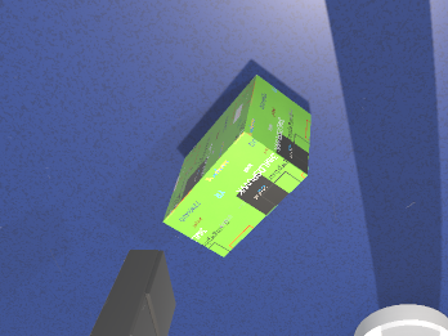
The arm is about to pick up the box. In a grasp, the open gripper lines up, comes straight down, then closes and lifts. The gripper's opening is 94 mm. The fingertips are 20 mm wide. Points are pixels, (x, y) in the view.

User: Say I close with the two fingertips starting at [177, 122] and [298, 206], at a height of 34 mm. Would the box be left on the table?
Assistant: No
